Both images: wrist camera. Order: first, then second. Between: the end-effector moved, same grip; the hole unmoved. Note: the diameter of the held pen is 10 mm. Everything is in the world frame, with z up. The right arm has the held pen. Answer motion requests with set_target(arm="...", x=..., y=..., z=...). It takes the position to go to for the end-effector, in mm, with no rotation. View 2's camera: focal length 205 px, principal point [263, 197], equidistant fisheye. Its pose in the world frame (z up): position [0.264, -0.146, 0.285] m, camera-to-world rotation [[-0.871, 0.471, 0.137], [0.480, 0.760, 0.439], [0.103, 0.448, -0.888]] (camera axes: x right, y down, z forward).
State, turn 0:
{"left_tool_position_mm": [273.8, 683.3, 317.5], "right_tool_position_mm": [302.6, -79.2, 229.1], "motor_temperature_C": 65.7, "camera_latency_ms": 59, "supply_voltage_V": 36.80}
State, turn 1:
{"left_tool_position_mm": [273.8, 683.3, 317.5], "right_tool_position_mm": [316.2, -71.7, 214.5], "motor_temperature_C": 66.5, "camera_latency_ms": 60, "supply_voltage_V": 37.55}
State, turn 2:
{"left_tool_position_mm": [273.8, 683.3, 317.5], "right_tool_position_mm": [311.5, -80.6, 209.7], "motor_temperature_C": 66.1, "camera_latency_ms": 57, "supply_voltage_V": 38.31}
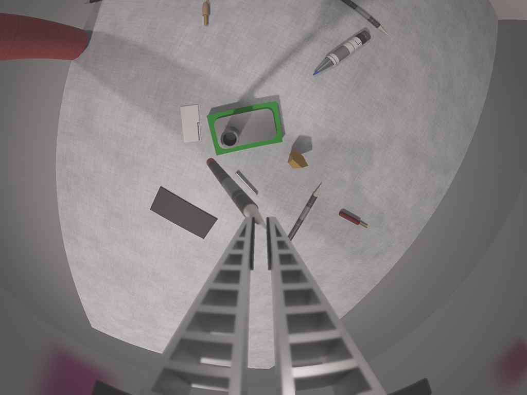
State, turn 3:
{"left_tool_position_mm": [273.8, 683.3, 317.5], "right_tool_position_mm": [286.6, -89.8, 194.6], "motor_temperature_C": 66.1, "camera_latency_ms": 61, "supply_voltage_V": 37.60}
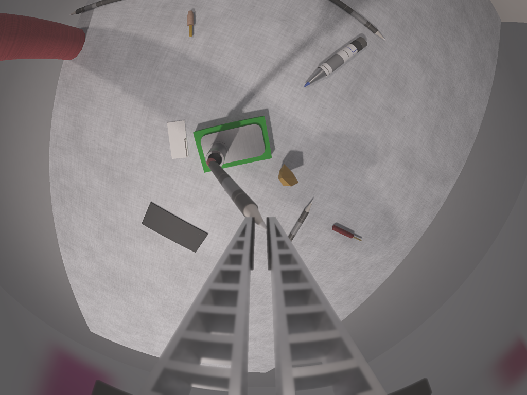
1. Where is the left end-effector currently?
[273.8, 683.3, 317.5]
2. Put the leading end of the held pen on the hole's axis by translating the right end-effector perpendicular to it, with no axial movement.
set_target(arm="right", x=283.4, y=-88.0, z=194.6)
